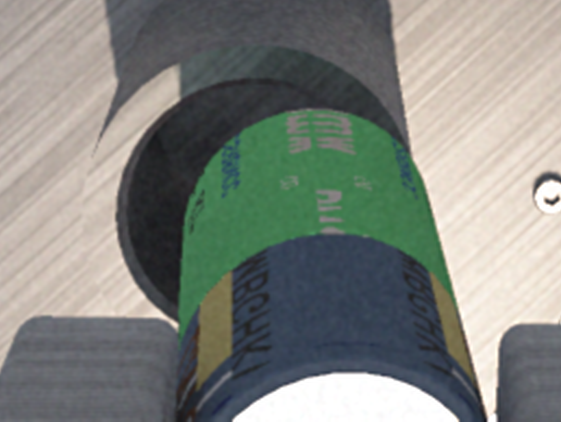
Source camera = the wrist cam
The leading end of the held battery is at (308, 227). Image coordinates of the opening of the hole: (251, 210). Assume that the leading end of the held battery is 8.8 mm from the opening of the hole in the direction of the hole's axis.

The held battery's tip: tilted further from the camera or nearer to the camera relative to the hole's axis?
nearer

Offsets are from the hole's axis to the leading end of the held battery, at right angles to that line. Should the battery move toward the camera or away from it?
away

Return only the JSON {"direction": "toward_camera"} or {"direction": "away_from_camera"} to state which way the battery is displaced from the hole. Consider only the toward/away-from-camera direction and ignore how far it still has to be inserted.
{"direction": "toward_camera"}

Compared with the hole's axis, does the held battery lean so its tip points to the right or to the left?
left

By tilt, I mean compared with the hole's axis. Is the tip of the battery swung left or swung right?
It's swung left.

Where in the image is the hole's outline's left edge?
(125, 209)

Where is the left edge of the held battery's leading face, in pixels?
(183, 229)

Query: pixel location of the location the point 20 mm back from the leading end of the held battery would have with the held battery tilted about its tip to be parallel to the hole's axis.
(308, 315)

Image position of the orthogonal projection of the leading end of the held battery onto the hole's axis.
(248, 243)

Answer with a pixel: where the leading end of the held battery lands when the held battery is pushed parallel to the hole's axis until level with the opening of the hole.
(308, 195)
